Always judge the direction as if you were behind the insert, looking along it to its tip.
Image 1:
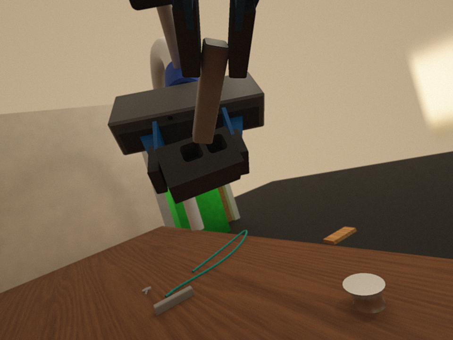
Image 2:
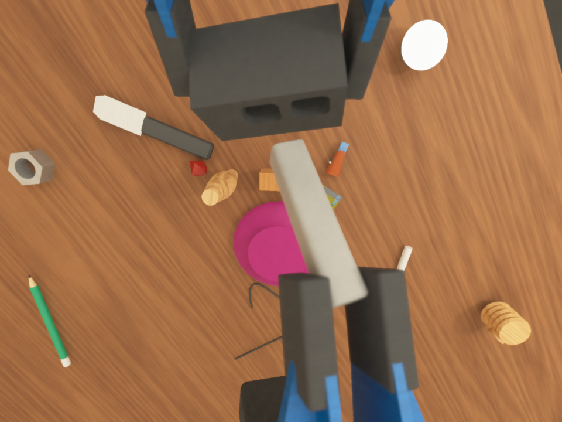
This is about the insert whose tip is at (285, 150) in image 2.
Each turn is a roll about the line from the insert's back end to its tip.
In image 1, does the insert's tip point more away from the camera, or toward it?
Away
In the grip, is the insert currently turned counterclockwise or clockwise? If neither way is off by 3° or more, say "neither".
Counterclockwise
